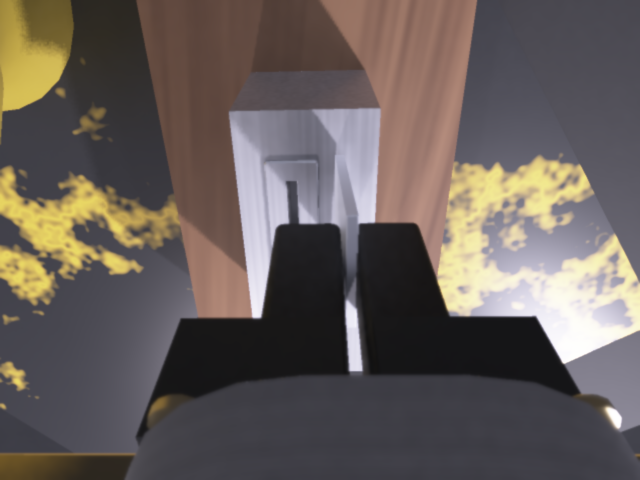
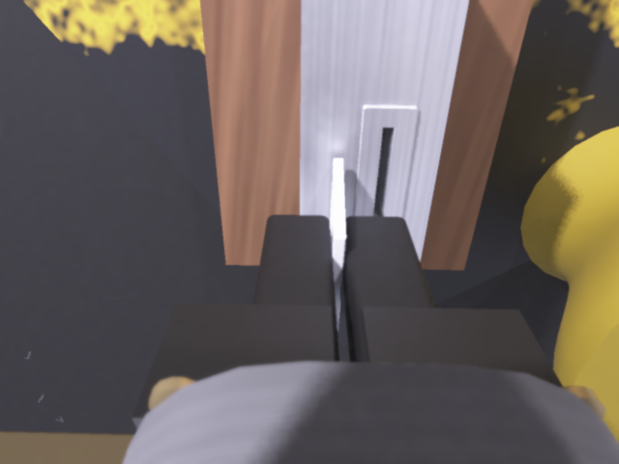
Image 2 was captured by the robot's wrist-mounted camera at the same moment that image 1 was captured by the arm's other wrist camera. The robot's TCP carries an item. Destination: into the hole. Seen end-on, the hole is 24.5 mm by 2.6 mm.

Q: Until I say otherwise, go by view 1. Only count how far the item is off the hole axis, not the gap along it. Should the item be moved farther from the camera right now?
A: Yes
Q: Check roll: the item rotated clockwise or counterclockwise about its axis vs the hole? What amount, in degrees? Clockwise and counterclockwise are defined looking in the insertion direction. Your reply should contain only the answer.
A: 0 degrees
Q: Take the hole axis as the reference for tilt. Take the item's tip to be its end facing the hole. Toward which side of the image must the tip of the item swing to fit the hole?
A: Right
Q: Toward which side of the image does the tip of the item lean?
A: Left
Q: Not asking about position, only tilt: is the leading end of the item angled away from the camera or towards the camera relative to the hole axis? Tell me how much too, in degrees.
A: 3 degrees away
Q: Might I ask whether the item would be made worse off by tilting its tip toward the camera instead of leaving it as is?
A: No
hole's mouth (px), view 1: (293, 226)
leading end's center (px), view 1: (339, 203)
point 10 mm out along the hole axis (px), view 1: (291, 248)
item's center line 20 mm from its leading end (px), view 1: (345, 243)
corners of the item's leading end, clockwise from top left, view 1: (334, 154), (343, 154), (343, 246), (334, 246)
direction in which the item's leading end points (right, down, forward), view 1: [-0.02, -0.48, 0.88]
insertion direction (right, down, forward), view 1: [0.01, -0.52, 0.85]
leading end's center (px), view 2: (335, 201)
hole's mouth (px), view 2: (383, 176)
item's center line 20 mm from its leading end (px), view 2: (335, 250)
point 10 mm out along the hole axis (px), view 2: (388, 196)
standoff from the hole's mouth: 0.0007 m
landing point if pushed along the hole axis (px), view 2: (335, 200)
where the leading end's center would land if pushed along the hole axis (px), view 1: (338, 201)
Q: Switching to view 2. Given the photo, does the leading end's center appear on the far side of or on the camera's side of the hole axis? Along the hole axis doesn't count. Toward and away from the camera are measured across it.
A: far side
